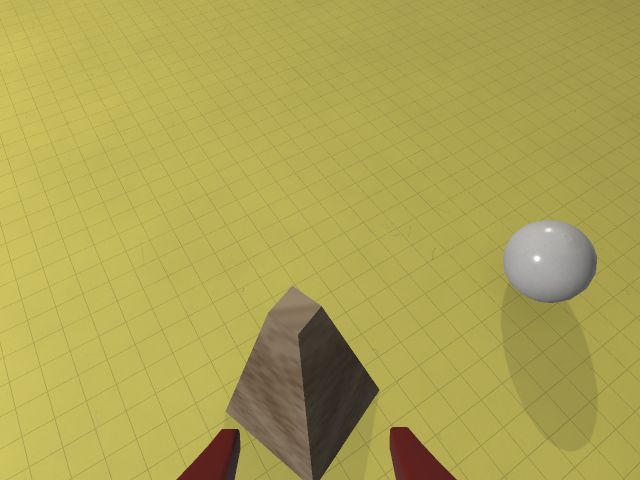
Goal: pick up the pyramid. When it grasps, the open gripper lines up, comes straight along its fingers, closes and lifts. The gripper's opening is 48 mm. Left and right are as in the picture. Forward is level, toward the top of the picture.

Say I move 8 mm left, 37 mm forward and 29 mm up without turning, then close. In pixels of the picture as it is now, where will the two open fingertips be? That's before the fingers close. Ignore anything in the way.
(214, 292) and (367, 291)

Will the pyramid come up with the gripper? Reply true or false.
true
